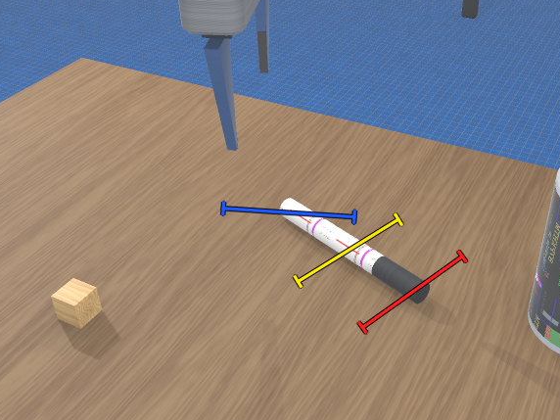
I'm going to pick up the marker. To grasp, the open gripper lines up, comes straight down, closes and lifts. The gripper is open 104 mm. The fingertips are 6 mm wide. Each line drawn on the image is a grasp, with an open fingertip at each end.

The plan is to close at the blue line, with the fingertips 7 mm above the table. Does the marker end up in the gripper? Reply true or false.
false
